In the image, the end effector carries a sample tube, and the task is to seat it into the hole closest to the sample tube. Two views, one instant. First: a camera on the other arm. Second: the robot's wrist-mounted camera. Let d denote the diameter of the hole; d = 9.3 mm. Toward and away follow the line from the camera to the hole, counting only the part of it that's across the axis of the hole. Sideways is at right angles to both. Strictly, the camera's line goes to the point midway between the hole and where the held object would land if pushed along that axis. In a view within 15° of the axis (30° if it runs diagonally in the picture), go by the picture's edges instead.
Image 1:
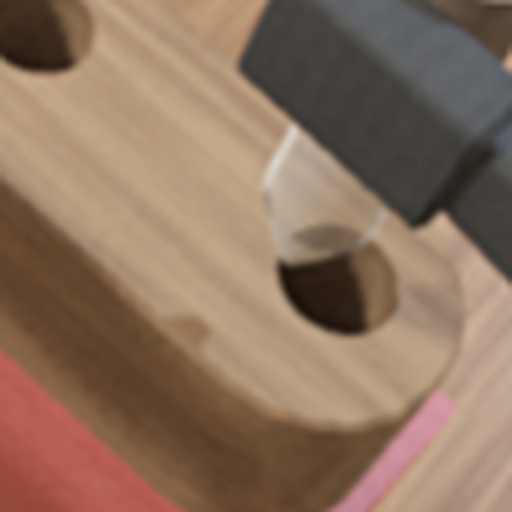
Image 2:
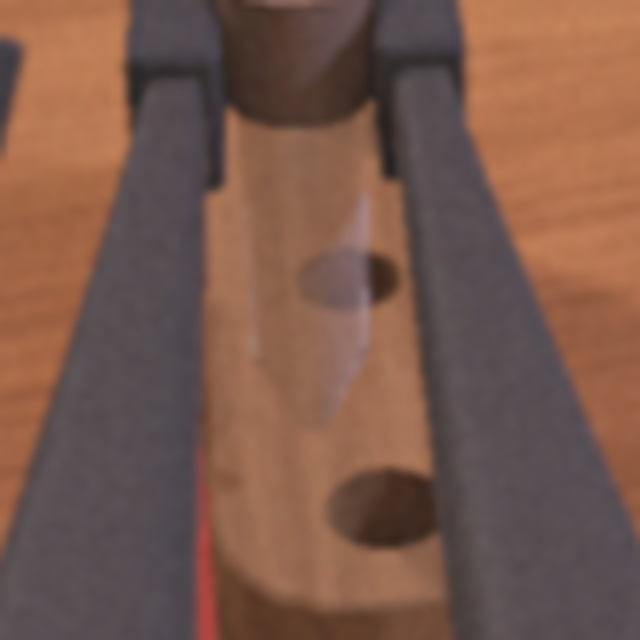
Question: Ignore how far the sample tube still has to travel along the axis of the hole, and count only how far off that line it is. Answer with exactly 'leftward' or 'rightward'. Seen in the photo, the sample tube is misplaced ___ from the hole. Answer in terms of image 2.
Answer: leftward
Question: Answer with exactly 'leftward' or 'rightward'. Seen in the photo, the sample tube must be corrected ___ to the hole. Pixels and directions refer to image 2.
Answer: rightward
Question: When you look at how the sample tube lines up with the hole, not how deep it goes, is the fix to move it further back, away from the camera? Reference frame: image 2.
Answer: No
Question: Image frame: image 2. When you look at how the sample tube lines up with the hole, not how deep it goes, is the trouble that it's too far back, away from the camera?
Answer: Yes
